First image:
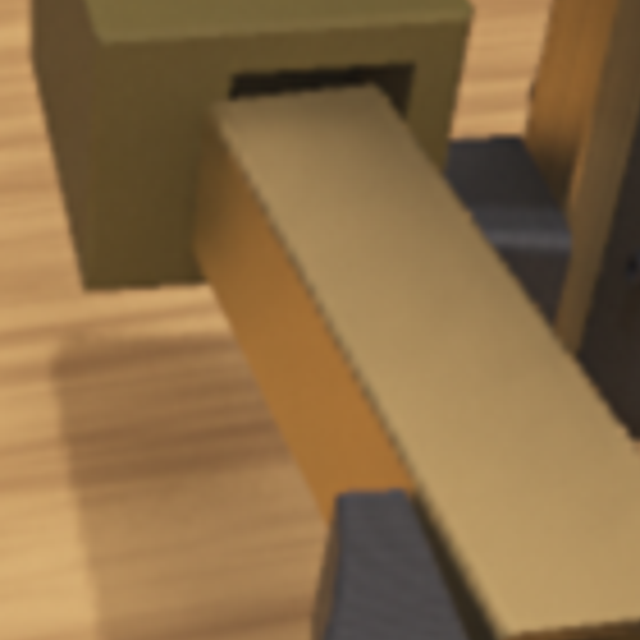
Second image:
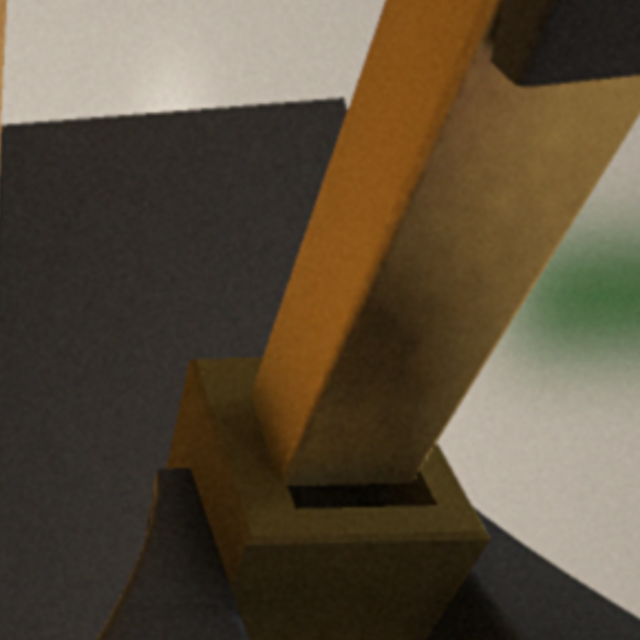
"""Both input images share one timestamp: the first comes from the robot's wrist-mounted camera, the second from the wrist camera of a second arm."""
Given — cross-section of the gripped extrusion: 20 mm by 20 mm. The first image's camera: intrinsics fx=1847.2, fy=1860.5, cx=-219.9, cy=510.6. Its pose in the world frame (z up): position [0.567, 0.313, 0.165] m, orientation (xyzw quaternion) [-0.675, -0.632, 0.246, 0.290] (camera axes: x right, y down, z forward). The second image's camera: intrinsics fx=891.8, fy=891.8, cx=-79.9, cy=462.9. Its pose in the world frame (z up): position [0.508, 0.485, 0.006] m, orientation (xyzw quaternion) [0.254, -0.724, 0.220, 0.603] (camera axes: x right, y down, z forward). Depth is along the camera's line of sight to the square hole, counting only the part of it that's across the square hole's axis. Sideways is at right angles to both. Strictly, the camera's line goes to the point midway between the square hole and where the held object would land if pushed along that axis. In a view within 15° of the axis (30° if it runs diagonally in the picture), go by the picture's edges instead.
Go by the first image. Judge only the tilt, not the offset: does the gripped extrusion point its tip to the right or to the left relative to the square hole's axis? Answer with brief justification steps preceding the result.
Tip at [284, 173]
50 mm back along its center line: [445, 446]
If it were straight, that would be at [397, 449]
The difference has a component of 45.5 px to the right
At about 11.29 px/mm, that's 45.5 / 11.29 = 4.0 mm
Its back end leans asin(4.0 / 50) = 5° that way, so its tip points to the left
Answer: Left
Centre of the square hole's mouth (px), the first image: [312, 149]
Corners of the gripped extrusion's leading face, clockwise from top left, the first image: [205, 103], [383, 84], [358, 239], [191, 257]
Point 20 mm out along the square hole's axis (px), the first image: [354, 244]
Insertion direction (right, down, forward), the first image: [0.00, -0.65, 0.76]
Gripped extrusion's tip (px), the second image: [329, 432]
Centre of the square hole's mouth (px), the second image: [344, 457]
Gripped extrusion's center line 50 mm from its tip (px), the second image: [466, 139]
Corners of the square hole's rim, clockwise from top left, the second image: [260, 414], [388, 410], [438, 505], [295, 509]
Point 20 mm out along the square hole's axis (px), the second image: [386, 356]
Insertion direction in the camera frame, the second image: [0.05, 0.69, 0.72]
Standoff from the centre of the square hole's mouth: 2.0 mm
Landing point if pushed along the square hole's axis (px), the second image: [325, 442]
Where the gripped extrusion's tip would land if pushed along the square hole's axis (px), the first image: [280, 164]
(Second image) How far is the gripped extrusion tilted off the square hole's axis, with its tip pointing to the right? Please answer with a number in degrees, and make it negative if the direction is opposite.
-3
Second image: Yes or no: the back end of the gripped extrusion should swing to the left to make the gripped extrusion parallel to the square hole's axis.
Yes
